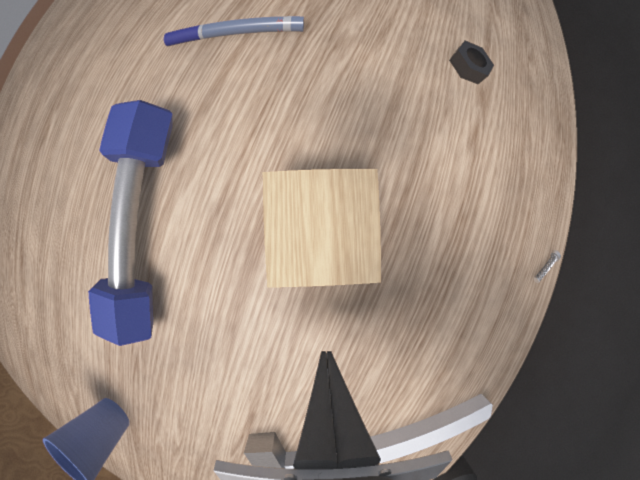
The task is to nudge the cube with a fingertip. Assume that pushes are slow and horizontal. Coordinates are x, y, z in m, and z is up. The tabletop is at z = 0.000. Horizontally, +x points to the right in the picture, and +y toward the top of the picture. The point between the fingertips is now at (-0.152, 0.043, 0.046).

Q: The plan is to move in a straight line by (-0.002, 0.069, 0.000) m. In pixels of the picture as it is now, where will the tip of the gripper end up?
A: (323, 246)

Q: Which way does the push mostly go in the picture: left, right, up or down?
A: up

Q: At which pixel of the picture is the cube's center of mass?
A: (320, 227)

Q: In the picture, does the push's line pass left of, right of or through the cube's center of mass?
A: Through it

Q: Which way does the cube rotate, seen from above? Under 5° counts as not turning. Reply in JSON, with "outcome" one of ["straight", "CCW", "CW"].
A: {"outcome": "straight"}

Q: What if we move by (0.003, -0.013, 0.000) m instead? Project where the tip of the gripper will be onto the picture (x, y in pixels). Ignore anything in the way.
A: (330, 371)

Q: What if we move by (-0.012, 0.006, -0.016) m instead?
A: (307, 336)
